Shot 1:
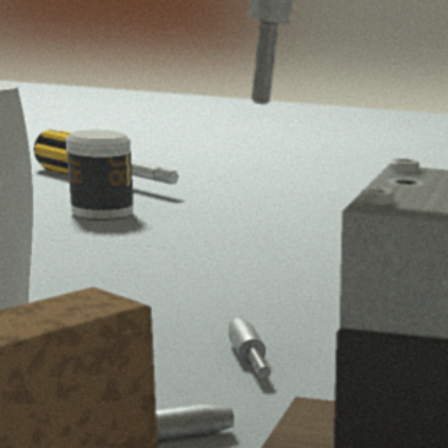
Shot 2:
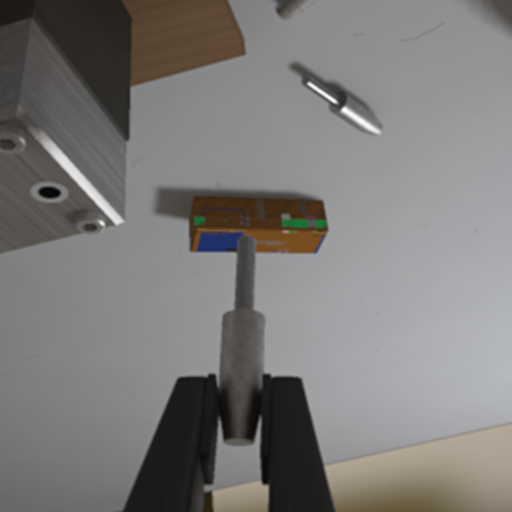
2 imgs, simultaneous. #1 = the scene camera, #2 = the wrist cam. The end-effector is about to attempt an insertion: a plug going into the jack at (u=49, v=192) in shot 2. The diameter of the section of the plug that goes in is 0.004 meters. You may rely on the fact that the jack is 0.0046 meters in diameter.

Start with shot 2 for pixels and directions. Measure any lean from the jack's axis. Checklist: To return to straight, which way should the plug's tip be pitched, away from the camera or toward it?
The tip should be pitched 2° away from the camera.
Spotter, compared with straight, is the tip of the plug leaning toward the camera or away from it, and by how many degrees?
Toward the camera, 2°
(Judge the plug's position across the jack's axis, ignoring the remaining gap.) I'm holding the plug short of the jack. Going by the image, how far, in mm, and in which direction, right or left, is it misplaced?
40.5 mm, right
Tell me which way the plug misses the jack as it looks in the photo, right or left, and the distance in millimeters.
Right, 40.5 millimeters
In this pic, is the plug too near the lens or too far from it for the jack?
Too far
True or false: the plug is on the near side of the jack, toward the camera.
False
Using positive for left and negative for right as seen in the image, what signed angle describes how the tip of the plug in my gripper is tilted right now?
-7°
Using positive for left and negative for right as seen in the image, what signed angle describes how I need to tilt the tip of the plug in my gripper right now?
7°
